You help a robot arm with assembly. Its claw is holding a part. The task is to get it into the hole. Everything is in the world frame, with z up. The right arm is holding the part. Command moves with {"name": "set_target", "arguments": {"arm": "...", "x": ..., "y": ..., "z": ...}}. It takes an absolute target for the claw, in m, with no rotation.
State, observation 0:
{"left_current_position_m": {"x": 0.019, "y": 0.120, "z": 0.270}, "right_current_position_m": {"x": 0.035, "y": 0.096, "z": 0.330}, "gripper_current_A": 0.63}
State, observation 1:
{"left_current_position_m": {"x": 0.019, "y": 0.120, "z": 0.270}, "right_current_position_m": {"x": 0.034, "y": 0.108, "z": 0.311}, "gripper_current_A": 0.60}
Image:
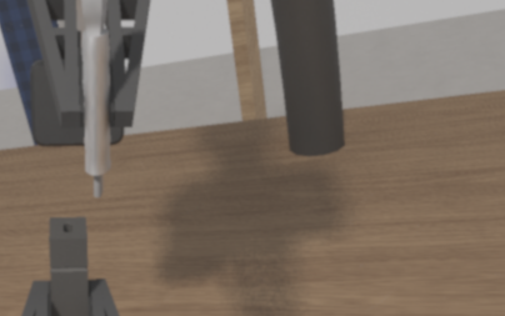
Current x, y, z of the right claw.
{"x": 0.034, "y": 0.108, "z": 0.311}
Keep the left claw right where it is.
{"name": "set_target", "arguments": {"arm": "left", "x": 0.019, "y": 0.120, "z": 0.270}}
